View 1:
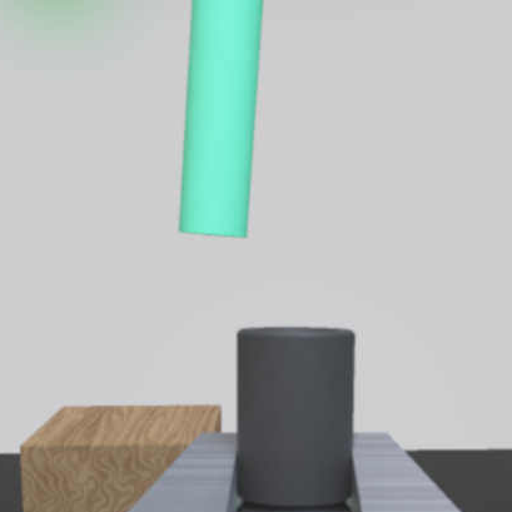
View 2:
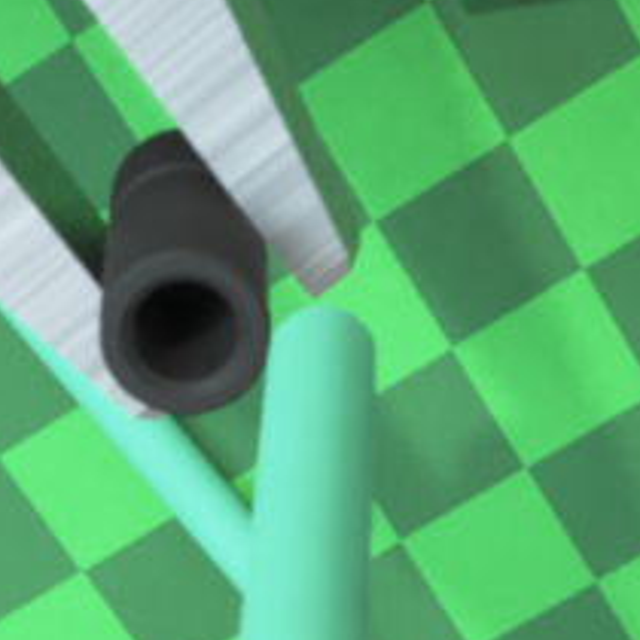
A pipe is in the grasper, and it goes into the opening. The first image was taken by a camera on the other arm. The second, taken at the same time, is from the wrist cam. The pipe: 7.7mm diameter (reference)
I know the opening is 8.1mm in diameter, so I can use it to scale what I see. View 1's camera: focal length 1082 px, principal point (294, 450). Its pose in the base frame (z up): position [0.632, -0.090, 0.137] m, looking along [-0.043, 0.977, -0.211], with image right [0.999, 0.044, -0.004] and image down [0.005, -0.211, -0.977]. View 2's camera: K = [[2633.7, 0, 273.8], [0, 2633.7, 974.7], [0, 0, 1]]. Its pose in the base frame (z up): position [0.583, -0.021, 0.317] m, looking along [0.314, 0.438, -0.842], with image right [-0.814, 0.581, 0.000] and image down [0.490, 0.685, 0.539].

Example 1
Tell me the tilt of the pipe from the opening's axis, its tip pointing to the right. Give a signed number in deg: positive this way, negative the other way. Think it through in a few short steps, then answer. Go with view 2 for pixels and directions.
Tip at (323, 356)
30 mm back along its center line: (310, 558)
If it were straight, that would be at (340, 544)
The difference has a component of 30.5 px to the left
At about 16.11 px/mm, that's 30.5 / 16.11 = 1.9 mm
Its rear end leans asin(1.9 / 30) = 4° that way, so its tip points to the right
Answer: 4
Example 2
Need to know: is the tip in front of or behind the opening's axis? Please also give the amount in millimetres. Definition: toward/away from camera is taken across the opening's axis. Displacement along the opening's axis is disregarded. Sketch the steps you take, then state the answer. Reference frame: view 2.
View 2: tip at (323, 356), opening at (184, 336)
View 1: tip at (212, 234), opening at (296, 329)
Let g be the gap along the axis, d the offset away from view 2's camera, and s the offset to the right in view 2
s ≈ 10.0 mm
In view 2 it looks 1.1 mm out along the axis: 0.37 g + 0.93 d - 0.06 s = 1.1
In view 1 it looks 10.4 mm out along the axis: 1.0 g + 0.04 d + 0.03 s = 10.4
Solving: g = 10.2 mm, d = -2.2 mm
Answer: 2.2 mm in front
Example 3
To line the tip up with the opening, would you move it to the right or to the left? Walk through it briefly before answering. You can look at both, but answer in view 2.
Tip at (323, 356), opening at (184, 336)
Gap along the axis ≈ 10.2 mm
Pushed straight in, it lands at (318, 303)
Its miss has a component of 134.4 px to the right
Scale that way ≈ 13.4 px/mm
Offset = 134.4 / 13.4 = 10.0 mm
Answer: Left
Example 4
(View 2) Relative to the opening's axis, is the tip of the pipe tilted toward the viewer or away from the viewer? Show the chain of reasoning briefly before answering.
If it were straight, the pipe would be seen about 22° from end-on
It's seen about 24° from end-on
Its rear end leans 24 - 22 = 2° away from the viewer, so its tip points toward the viewer
Answer: Toward
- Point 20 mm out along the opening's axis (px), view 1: (297, 141)
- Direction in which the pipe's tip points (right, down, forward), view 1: [-0.08, 0.98, 0.17]
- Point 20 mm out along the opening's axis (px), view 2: (182, 447)
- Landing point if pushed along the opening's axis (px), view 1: (213, 326)
